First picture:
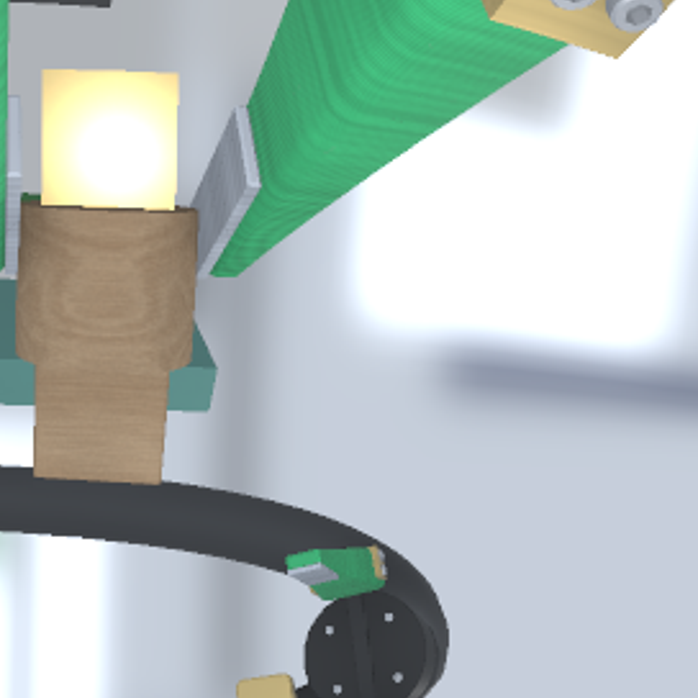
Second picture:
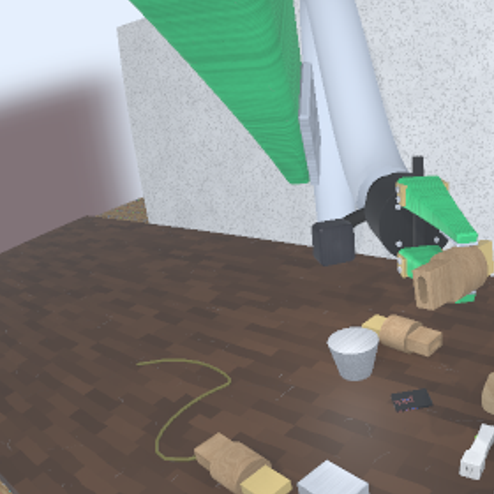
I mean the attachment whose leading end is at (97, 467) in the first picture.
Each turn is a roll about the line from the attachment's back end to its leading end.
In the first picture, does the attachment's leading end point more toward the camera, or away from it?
away

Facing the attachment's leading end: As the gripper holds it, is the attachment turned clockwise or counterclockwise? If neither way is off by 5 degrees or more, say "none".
counterclockwise

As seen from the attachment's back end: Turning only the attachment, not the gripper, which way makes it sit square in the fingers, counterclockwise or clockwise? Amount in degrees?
counterclockwise, 9 degrees
